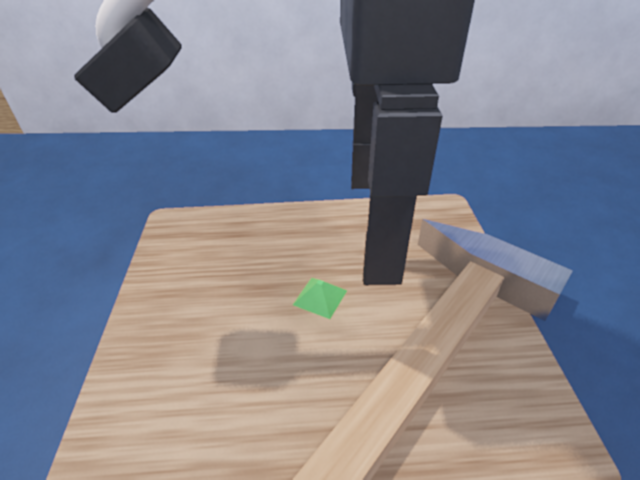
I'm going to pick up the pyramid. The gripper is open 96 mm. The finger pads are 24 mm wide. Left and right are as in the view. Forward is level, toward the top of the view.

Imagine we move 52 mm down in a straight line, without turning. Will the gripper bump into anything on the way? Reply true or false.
false
